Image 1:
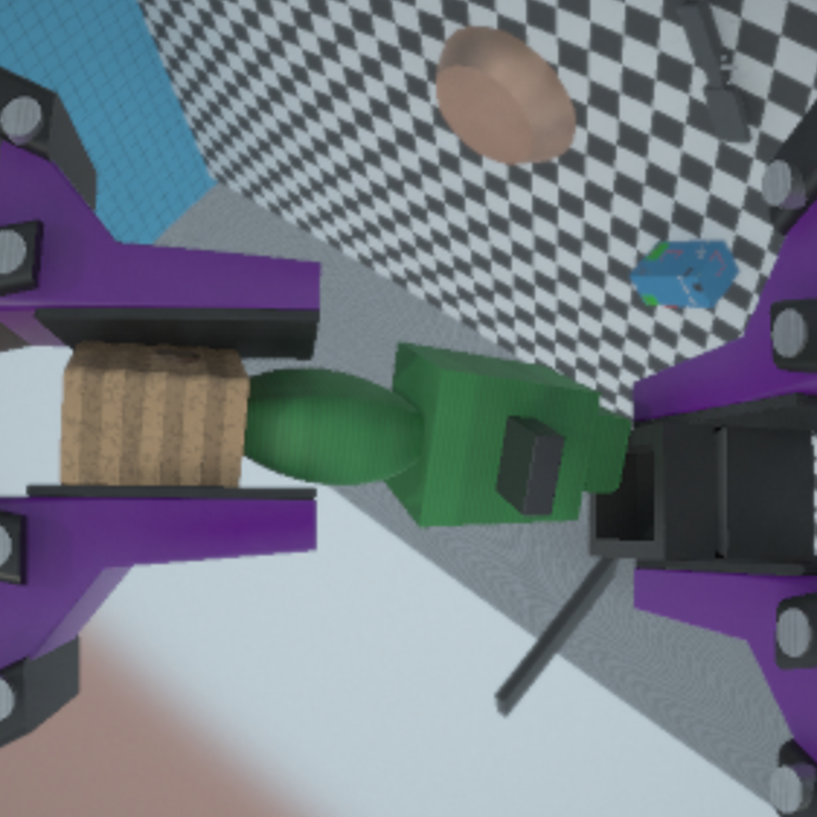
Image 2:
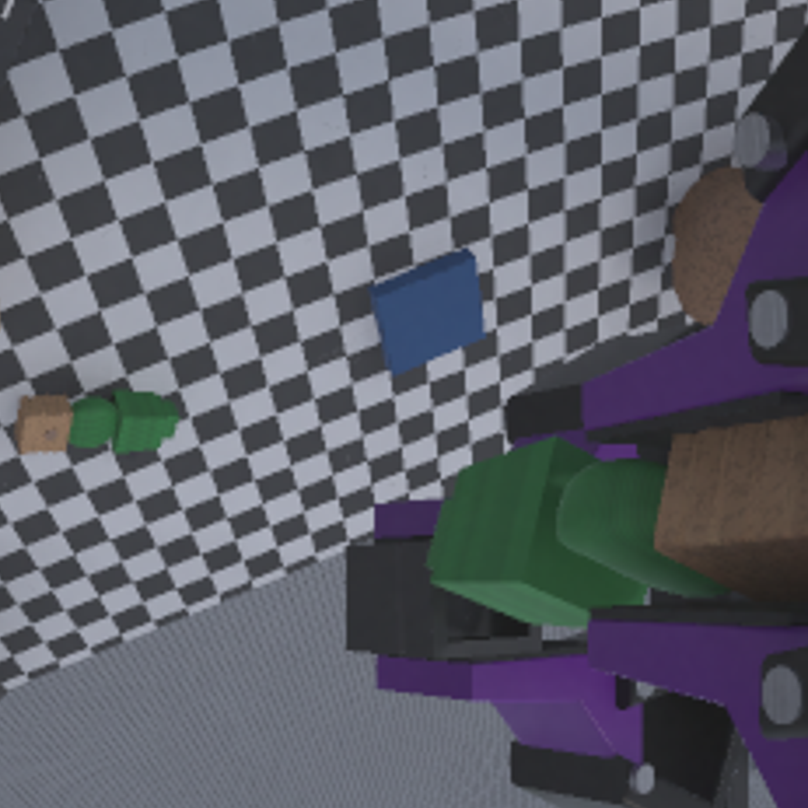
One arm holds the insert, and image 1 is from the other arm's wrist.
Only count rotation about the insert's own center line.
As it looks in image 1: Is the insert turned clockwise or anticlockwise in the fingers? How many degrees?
clockwise, 20 degrees
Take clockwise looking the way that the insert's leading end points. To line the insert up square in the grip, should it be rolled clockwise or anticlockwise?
anticlockwise
